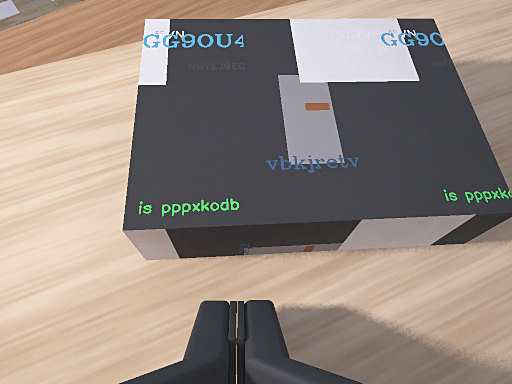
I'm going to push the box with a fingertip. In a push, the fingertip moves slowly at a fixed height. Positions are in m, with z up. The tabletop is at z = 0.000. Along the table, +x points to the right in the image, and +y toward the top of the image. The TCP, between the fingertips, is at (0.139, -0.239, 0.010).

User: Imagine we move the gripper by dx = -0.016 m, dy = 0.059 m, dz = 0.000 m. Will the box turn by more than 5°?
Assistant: Yes

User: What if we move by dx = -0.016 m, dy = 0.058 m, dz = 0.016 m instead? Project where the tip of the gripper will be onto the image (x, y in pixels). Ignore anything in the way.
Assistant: (196, 146)
